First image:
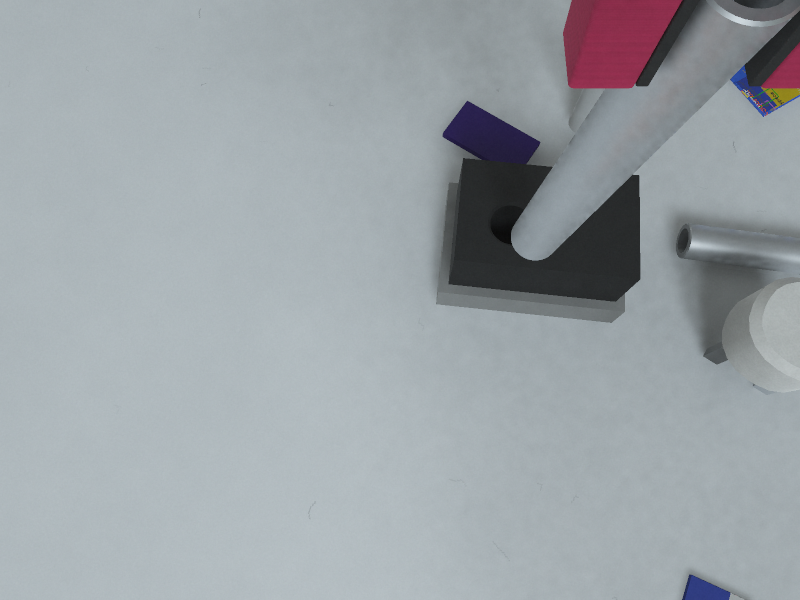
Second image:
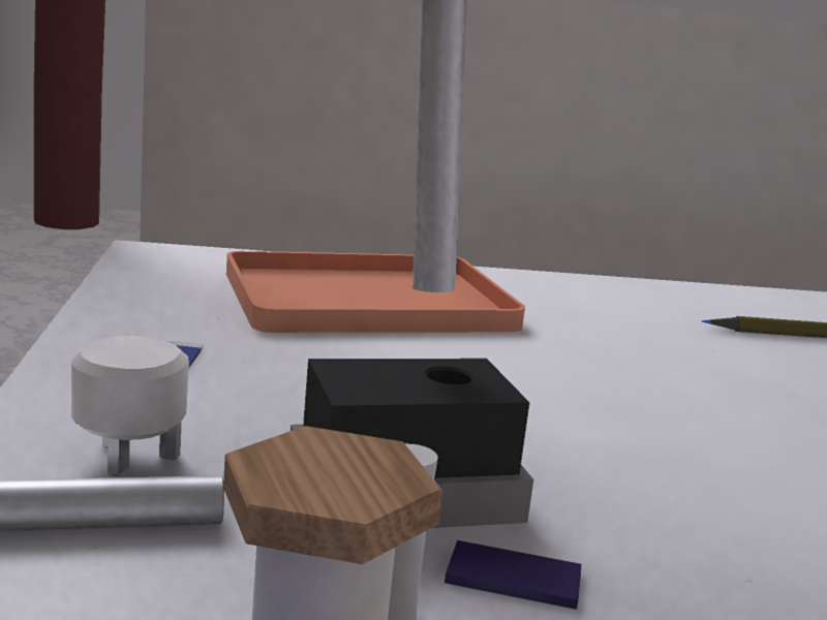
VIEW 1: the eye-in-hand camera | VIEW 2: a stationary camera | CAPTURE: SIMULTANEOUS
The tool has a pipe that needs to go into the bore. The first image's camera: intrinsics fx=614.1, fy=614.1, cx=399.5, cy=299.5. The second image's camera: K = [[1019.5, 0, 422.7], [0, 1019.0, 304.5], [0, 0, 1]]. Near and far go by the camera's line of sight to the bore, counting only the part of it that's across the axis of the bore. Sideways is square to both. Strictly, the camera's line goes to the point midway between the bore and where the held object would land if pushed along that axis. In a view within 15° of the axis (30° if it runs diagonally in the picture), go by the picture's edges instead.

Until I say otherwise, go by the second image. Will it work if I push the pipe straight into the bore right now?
No. Tilt the pipe's tail end 4° right and 6° towards the camera, pivoting on its tip. Move the pipe 8.8 mm right and 14.6 mm towards the camera. Then guide it straight in.
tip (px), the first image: (534, 237)
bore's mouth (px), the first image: (512, 223)
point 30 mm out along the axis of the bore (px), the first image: (528, 183)
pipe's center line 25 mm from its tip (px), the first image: (555, 211)
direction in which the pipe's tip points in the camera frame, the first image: [-0.02, 0.18, 0.98]
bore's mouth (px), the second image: (449, 375)
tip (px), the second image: (433, 288)
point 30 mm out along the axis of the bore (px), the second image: (459, 292)
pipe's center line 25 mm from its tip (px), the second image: (436, 218)
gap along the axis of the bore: 26.2 mm
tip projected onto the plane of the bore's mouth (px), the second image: (426, 358)
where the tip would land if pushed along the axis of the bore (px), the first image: (519, 267)
